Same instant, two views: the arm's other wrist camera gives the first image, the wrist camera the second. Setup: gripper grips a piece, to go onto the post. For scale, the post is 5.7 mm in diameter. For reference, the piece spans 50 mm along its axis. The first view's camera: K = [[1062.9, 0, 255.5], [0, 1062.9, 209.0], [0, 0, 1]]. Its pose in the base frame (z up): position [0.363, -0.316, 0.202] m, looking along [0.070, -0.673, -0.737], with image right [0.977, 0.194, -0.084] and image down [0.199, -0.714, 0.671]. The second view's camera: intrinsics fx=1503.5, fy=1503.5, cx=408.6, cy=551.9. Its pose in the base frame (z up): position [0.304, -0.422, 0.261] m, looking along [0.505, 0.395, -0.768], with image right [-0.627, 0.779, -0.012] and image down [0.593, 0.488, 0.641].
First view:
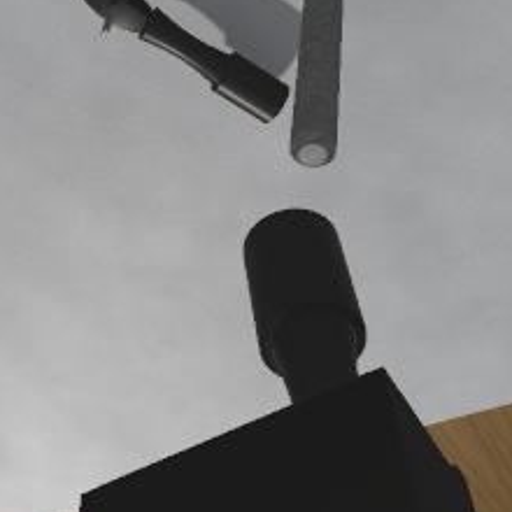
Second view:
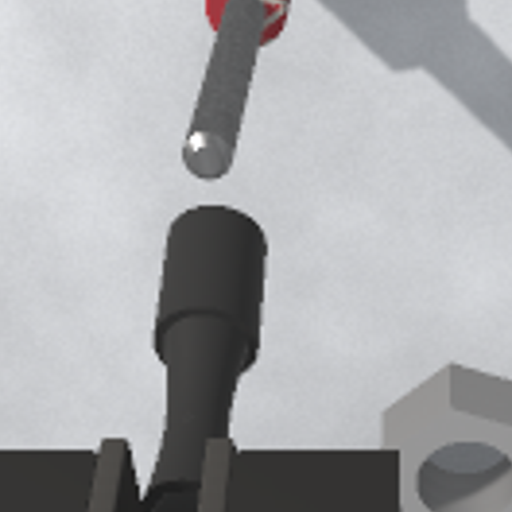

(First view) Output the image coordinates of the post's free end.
[312, 155]

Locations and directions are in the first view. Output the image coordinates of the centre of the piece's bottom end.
[290, 246]

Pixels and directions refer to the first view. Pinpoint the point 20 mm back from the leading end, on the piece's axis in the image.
[322, 382]

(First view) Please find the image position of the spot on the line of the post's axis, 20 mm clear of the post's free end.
[304, 275]

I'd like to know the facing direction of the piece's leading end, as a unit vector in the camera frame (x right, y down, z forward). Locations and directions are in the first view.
[-0.12, -0.58, 0.81]

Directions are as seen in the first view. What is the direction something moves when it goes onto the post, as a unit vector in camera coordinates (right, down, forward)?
[0.08, -0.67, 0.74]

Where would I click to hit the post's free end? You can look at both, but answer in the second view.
[206, 160]

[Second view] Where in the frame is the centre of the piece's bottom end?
[217, 241]

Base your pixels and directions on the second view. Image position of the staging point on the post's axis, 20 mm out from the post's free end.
[183, 247]

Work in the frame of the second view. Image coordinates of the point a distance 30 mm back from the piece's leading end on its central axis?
[192, 467]

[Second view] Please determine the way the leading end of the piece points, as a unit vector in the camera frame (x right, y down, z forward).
[0.00, -0.80, 0.60]

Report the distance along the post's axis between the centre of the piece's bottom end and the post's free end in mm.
18.7 mm

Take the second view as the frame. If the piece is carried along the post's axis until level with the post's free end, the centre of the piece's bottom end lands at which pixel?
[236, 161]

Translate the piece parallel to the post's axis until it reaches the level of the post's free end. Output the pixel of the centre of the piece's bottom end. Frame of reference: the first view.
[300, 135]

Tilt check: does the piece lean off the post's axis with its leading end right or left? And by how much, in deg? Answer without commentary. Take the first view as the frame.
Left, 11.2°

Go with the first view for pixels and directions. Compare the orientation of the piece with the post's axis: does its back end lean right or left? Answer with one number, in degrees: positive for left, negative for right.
-11.2

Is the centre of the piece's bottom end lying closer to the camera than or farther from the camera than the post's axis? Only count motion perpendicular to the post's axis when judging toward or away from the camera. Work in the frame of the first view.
Closer

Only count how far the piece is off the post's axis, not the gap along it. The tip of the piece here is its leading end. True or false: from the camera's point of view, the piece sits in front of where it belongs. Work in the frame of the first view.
True

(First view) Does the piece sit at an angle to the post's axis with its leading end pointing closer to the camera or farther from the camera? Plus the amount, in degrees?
Farther, 7.3°

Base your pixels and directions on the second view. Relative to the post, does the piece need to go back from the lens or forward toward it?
Back from the lens, 1.0 mm.

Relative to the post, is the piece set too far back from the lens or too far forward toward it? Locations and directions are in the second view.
Too far forward toward the lens, 1.0 mm.
